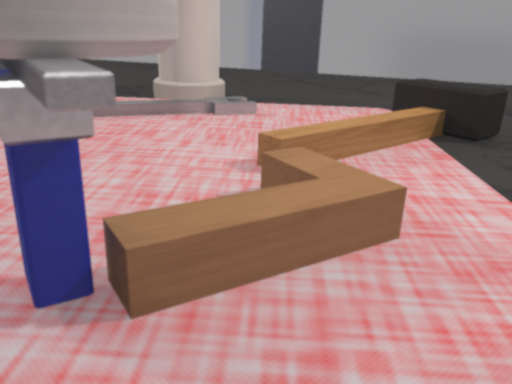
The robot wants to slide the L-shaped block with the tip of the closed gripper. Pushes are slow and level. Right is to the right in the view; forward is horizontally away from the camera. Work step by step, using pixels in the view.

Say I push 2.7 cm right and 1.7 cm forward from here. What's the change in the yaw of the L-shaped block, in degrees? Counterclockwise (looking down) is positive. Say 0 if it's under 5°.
Center of mass: (283, 213)
Path: (58, 283) to (152, 260)
Looking along the push, its line passes 0.1 cm right of the center of mass.
That leaves almost no lever to turn it.
Answer: 0
